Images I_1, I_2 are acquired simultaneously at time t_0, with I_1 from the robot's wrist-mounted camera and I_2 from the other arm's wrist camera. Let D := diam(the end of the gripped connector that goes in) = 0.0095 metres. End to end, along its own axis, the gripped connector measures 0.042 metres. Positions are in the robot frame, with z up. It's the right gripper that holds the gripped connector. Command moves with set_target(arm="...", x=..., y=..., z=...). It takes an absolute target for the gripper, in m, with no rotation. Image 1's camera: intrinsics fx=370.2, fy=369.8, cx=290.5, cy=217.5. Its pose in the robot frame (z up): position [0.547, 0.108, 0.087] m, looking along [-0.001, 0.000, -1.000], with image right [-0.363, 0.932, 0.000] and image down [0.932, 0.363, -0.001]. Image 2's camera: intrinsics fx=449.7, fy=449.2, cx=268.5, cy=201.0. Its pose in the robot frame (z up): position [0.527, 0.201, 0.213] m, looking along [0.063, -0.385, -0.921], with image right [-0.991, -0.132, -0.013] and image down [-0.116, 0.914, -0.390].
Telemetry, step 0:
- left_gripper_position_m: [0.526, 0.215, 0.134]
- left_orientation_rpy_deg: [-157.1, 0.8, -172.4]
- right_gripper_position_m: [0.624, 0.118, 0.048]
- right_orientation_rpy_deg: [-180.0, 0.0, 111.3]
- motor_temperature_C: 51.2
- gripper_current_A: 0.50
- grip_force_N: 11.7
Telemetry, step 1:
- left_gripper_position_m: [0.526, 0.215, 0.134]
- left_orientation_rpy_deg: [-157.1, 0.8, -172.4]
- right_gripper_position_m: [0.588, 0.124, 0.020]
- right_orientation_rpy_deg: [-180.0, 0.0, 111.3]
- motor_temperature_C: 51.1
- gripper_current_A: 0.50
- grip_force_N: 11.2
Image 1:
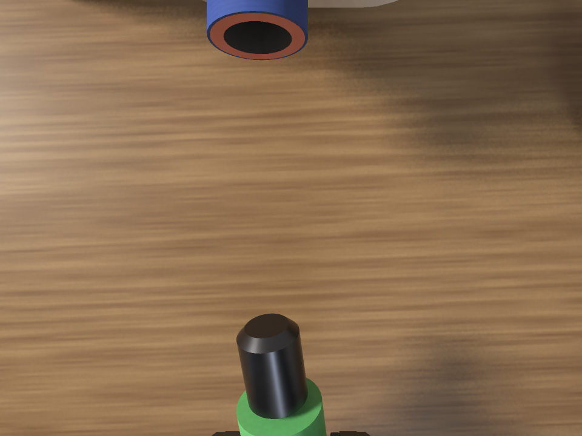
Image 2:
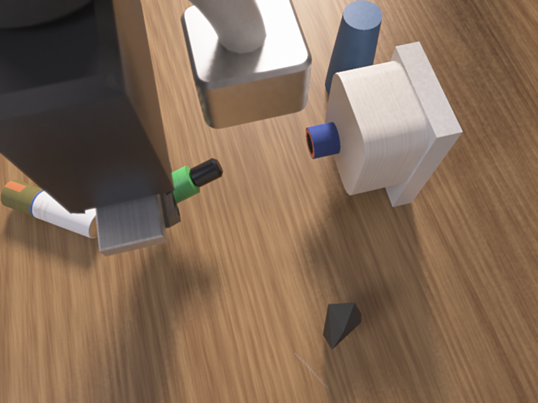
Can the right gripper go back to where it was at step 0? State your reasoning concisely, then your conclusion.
Now at [0.588, 0.124, 0.020]
Move by [0.036, -0.006, 0.028]
x: 0.588 + 0.036 = 0.624
y: 0.124 - 0.006 = 0.118
z: 0.020 + 0.028 = 0.048
So: set_target(arm="right", x=0.624, y=0.118, z=0.048)
